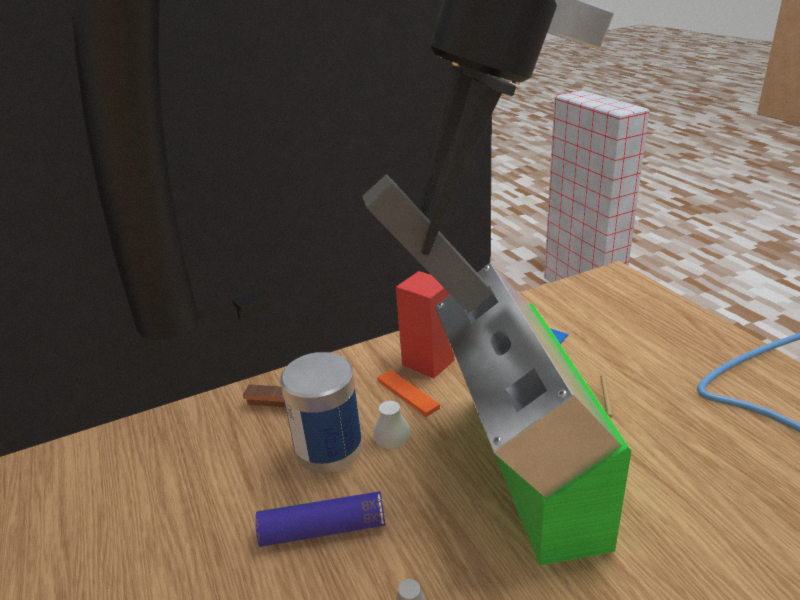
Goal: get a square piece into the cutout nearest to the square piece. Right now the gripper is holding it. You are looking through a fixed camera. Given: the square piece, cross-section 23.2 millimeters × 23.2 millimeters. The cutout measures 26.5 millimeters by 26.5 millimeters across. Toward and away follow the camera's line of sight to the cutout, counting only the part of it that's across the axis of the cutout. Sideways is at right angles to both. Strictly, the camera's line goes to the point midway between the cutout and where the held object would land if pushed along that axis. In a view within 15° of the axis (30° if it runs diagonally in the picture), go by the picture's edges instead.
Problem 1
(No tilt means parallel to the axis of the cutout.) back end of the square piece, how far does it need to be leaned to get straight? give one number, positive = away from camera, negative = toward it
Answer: -2°

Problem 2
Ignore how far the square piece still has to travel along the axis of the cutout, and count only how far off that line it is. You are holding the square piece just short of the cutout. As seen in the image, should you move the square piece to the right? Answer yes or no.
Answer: No

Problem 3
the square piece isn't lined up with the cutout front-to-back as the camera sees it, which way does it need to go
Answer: back, away from the camera
